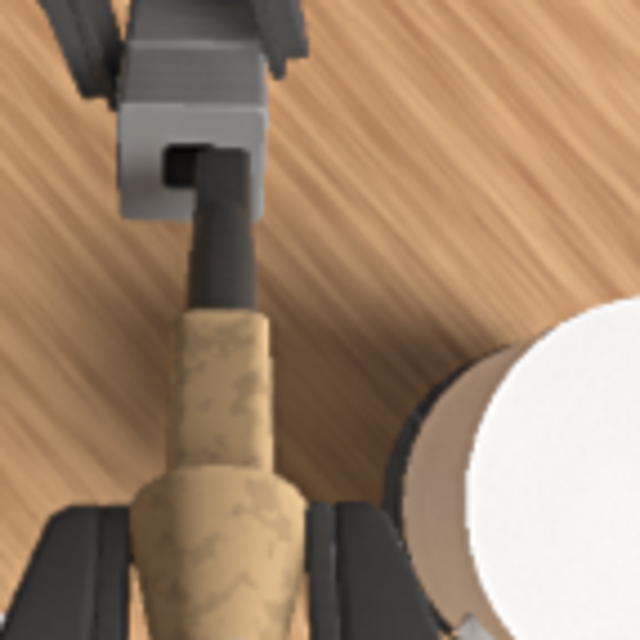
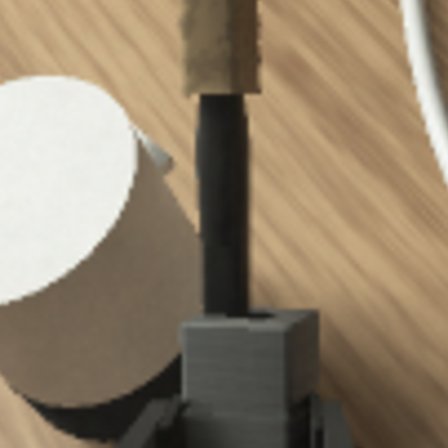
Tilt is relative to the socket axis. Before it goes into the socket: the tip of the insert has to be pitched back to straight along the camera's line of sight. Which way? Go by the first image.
Toward the lens
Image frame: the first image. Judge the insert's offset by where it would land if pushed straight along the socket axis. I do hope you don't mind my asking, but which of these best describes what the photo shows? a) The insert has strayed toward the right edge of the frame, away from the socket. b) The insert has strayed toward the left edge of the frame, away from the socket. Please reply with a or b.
a
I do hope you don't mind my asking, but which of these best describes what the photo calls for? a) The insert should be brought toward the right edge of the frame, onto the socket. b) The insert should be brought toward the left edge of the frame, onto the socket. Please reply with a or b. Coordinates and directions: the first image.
b
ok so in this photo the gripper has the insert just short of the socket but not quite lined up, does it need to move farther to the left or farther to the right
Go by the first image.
farther to the left
